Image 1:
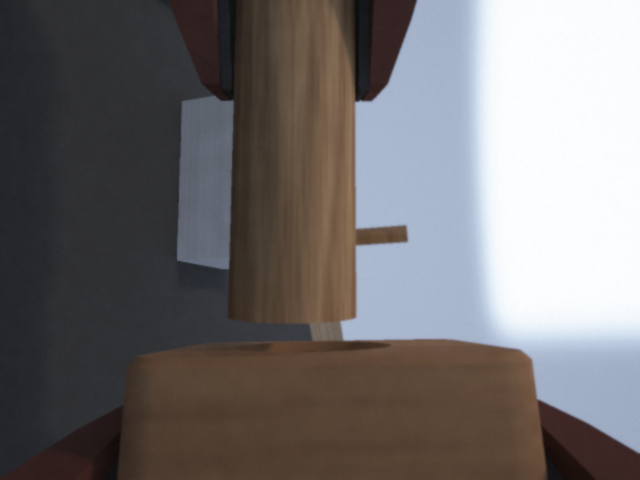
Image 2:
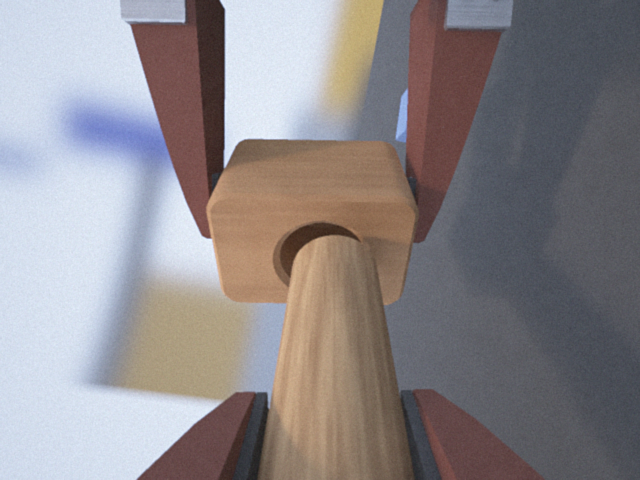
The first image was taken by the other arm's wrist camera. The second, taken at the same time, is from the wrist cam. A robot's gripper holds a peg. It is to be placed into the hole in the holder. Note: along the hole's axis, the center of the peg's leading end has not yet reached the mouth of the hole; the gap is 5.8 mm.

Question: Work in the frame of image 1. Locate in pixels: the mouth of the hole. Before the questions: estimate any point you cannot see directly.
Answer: (311, 345)
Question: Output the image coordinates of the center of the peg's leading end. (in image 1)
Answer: (292, 316)
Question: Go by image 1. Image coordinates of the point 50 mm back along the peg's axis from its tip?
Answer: (295, 75)
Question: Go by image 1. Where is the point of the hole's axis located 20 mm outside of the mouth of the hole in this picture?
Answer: (310, 246)
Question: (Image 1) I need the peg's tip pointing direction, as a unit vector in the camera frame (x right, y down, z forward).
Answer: [0.00, 1.00, -0.10]
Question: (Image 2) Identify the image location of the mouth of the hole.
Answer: (322, 262)
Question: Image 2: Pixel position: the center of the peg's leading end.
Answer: (334, 272)
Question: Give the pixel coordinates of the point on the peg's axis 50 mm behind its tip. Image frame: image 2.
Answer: (335, 429)
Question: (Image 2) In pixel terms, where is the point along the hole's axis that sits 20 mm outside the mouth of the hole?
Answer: (322, 310)
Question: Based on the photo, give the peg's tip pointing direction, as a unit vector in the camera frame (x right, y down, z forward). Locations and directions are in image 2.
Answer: [0.03, -0.50, 0.87]
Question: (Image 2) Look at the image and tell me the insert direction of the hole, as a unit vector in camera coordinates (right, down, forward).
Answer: [0.01, -0.59, 0.81]
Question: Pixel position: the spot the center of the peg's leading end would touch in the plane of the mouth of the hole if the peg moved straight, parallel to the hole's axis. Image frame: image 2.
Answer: (334, 259)
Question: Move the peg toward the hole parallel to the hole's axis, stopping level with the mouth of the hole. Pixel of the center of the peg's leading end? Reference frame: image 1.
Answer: (292, 346)
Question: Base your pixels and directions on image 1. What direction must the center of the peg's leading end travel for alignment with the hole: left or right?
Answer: Right
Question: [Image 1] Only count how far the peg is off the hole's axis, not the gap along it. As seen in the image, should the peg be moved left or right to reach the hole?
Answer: Right
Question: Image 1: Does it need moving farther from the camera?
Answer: Yes.
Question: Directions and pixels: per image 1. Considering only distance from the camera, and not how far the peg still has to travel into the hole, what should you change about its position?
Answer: Move it farther from the camera
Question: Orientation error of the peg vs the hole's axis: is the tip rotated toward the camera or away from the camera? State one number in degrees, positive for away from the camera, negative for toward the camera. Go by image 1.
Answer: 6.4
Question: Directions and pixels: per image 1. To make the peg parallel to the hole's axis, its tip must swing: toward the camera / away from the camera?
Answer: Toward
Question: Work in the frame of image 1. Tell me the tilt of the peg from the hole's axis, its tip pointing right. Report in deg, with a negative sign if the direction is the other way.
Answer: -0.9
